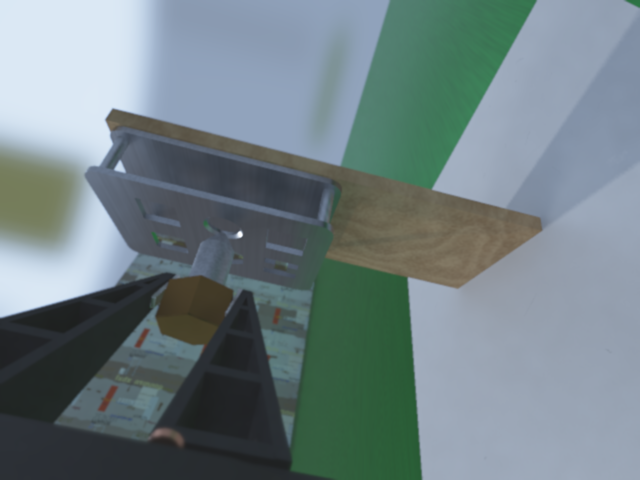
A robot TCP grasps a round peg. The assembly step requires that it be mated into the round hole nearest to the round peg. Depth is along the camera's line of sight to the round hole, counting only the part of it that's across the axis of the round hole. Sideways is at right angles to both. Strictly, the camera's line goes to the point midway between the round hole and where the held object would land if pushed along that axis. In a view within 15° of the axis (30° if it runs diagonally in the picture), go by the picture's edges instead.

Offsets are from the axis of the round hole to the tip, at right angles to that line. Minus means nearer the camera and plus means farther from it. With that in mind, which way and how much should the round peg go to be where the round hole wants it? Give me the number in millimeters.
-2 mm
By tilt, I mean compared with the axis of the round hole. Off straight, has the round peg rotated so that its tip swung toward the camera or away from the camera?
Away from the camera
